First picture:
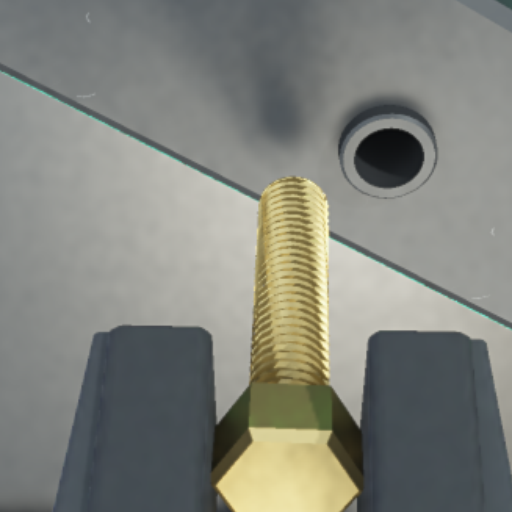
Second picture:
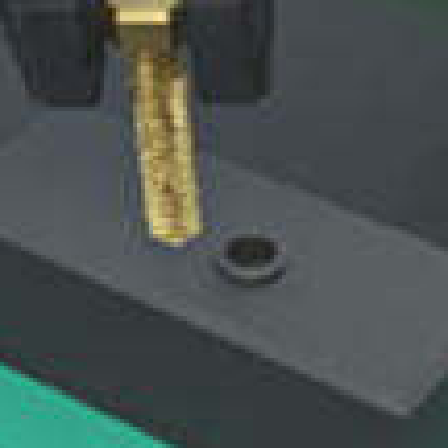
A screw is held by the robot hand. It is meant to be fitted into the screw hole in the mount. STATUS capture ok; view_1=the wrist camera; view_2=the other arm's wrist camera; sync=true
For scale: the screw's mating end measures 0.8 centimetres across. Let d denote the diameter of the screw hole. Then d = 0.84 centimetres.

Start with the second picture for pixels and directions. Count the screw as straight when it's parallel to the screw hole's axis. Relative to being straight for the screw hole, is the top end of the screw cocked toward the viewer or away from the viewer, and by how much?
Toward the viewer, 2°
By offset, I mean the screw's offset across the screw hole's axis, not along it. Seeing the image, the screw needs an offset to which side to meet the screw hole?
The right
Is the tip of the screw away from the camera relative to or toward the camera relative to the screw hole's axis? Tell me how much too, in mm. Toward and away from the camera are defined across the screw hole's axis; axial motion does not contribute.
toward, 1 mm
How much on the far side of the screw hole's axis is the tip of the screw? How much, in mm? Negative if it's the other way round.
-1
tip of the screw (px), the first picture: (293, 203)
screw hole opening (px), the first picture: (389, 158)
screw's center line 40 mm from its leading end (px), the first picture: (288, 455)
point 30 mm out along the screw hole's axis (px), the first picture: (419, 313)
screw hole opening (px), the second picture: (250, 251)
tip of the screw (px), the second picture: (175, 227)
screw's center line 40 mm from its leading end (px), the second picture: (149, 13)
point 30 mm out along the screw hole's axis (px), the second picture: (248, 95)
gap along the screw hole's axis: 6 mm
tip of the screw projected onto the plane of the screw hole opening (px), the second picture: (176, 258)
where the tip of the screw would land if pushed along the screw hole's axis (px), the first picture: (290, 174)
